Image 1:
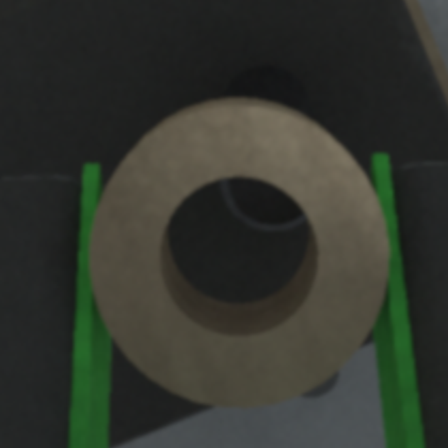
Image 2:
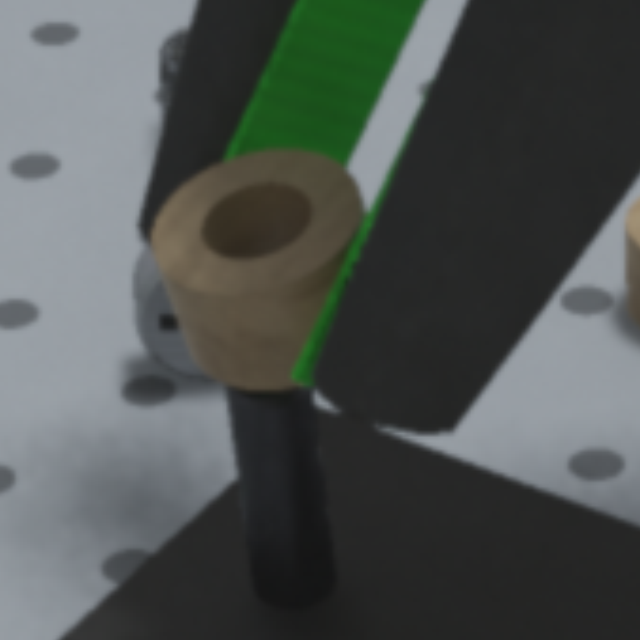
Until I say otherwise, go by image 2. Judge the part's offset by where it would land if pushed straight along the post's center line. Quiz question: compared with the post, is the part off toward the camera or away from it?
Toward it
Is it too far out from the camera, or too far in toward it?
Too far in toward the camera, 1.5 mm.
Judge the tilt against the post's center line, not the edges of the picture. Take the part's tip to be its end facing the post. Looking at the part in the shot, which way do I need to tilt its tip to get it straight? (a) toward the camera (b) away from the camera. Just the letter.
a
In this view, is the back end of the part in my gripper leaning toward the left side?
Yes
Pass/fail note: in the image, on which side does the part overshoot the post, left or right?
Right
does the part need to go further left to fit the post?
yes
